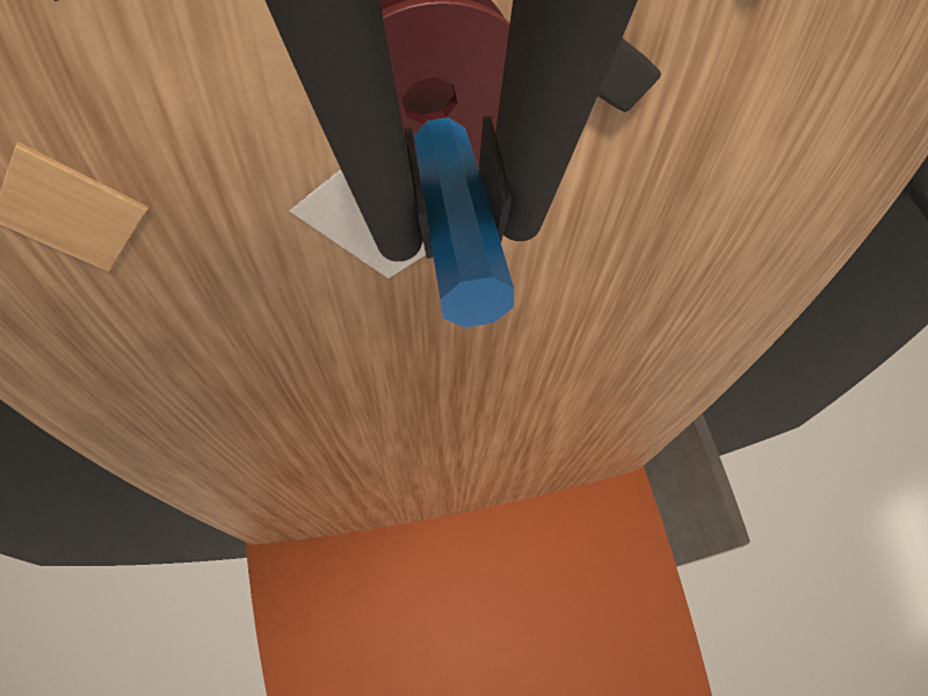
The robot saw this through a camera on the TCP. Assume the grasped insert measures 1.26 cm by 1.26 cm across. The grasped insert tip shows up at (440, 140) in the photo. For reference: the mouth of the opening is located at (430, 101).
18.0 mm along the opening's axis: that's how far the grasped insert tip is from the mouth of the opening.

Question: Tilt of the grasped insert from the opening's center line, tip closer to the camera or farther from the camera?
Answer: Farther

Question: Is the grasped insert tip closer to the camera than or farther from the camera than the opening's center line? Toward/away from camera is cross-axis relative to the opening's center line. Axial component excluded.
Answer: Farther

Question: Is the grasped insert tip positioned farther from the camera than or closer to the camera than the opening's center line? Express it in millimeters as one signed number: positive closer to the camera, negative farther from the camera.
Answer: -1.0

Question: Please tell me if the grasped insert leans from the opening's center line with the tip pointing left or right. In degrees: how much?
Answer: Right, 3°
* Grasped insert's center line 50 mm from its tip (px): (475, 290)
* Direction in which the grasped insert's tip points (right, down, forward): [-0.15, -0.82, 0.56]
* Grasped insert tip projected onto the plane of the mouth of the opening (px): (428, 104)
